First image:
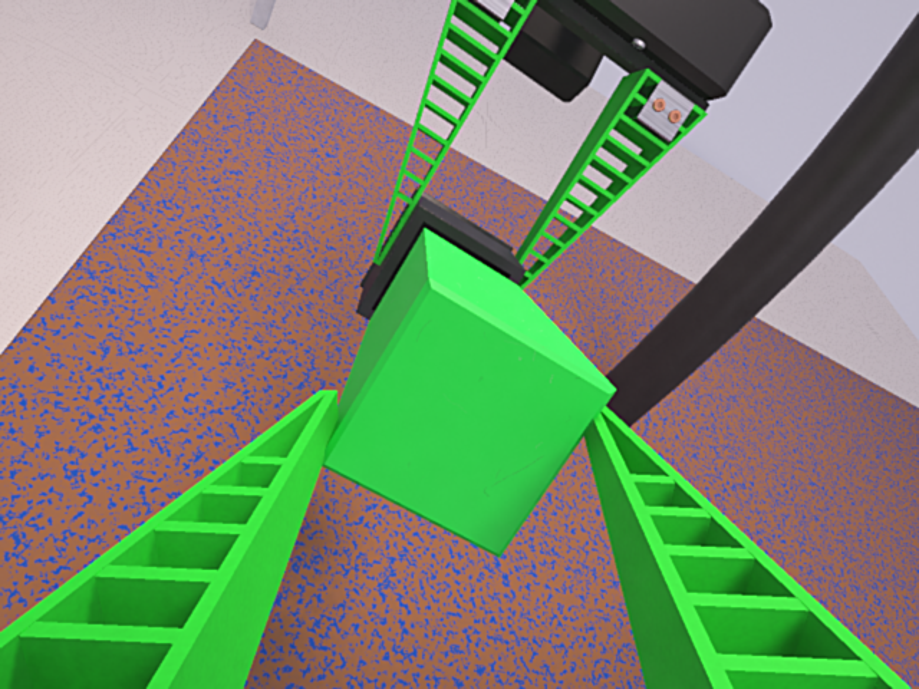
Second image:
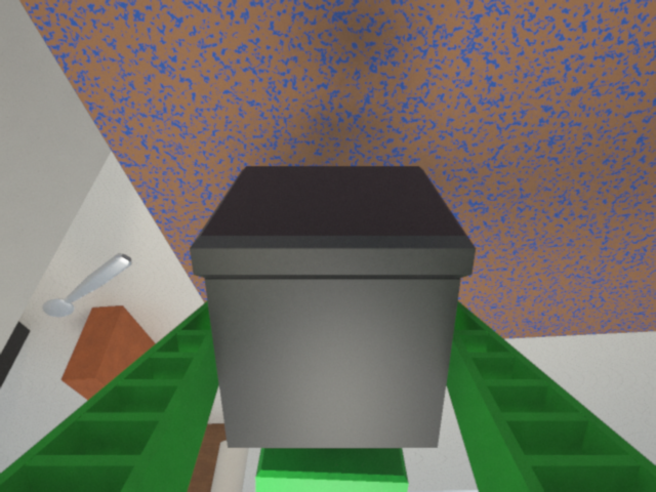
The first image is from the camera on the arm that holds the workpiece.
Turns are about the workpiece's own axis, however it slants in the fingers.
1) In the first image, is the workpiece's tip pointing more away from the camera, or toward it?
Away
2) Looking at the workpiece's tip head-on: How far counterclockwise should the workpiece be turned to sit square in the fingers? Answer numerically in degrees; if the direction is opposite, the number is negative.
-29
